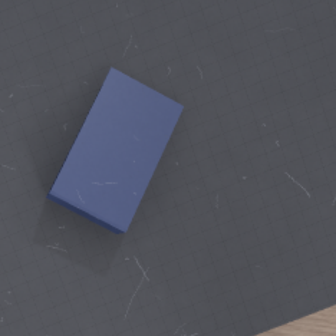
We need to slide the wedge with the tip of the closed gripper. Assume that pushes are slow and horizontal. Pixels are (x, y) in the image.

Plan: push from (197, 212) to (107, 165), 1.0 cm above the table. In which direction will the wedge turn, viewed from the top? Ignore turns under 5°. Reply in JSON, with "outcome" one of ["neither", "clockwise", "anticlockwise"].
{"outcome": "neither"}

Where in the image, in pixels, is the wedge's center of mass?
(108, 167)

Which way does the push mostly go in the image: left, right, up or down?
left
